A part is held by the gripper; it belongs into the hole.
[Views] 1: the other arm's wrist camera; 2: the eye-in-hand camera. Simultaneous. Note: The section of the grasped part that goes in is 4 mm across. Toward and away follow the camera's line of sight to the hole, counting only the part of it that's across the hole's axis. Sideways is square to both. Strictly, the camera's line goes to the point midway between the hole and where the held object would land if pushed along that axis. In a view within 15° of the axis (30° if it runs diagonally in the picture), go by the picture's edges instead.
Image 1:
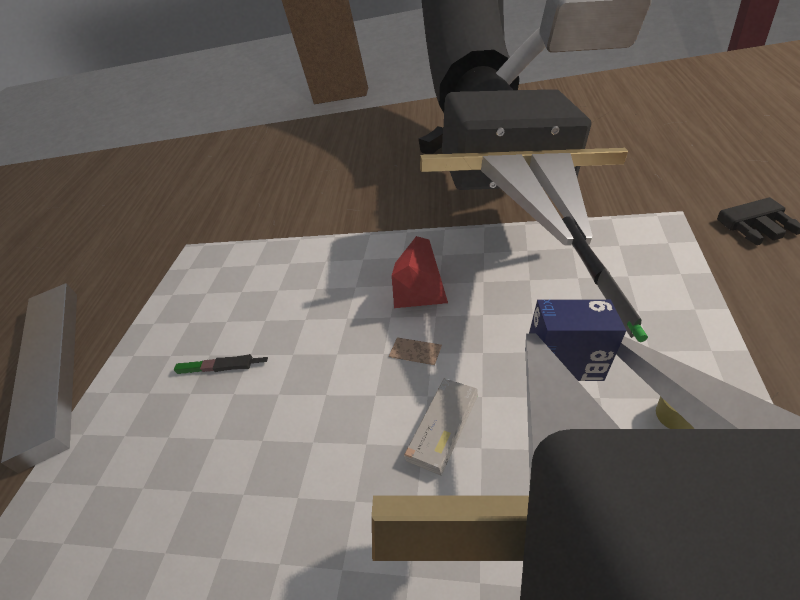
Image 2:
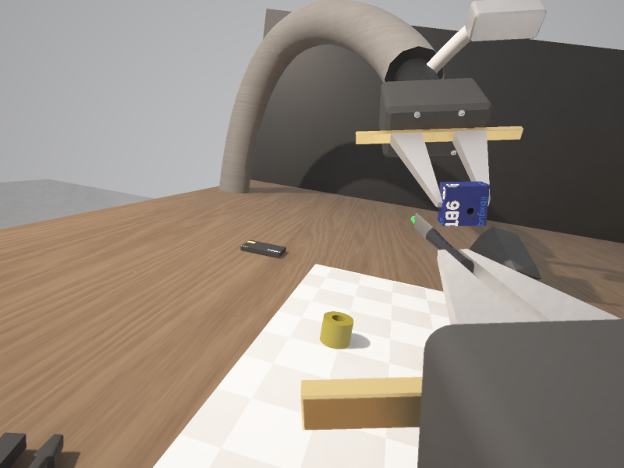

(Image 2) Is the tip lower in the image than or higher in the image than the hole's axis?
Lower

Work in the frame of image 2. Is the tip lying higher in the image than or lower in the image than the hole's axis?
Lower

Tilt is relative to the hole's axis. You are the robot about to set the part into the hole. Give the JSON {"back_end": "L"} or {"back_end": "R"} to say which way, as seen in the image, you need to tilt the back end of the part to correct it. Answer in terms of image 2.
{"back_end": "L"}

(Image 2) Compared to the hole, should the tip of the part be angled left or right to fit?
Right.

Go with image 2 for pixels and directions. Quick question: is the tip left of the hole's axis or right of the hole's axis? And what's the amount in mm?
Left, 33.7 mm
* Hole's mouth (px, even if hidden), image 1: [555, 331]
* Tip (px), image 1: [642, 338]
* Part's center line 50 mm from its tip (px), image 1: [591, 261]
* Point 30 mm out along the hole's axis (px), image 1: [538, 280]
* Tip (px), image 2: [413, 219]
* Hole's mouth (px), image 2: [470, 211]
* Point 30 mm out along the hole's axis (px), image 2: [488, 223]
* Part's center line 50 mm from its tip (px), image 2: [440, 244]
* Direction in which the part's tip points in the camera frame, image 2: [0.00, -0.29, 0.96]
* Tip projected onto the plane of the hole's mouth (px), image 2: [413, 218]
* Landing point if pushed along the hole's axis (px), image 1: [642, 339]
